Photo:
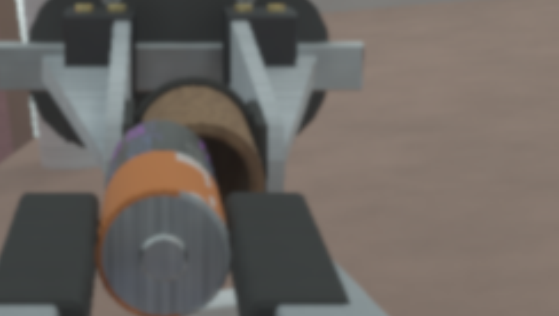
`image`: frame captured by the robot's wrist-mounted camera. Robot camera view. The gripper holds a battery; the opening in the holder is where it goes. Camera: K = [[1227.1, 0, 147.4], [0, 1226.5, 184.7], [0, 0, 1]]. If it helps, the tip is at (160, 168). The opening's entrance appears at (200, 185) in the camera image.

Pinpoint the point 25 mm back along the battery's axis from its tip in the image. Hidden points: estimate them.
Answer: (161, 205)
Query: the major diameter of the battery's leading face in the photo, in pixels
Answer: 99
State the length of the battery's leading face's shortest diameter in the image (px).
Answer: 97
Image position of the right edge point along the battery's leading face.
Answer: (209, 168)
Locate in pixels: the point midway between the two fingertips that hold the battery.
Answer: (162, 222)
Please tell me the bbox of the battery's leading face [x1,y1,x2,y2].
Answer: [111, 120, 209, 216]
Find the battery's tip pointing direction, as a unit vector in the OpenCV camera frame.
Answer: [0.00, -0.20, 0.98]
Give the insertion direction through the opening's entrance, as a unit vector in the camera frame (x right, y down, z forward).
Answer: [0.00, -0.25, 0.97]
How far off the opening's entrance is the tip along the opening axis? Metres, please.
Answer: Can't tell exactly from nearly end-on: probably 0.000 to 0.018 m. A look from the side would help.
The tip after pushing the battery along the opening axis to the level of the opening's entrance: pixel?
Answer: (159, 164)
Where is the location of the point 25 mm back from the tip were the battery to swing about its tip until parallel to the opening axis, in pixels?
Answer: (161, 216)
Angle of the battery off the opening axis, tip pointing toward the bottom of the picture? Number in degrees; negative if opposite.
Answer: 3
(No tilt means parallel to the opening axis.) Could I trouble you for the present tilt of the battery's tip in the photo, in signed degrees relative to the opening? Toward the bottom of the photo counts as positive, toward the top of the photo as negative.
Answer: +3°
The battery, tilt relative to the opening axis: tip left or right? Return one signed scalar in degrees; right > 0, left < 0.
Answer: 0
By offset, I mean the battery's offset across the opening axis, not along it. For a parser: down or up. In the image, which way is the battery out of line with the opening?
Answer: up
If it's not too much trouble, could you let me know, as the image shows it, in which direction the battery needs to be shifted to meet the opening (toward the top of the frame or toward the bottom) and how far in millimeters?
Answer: Toward the bottom of the frame, 3 mm
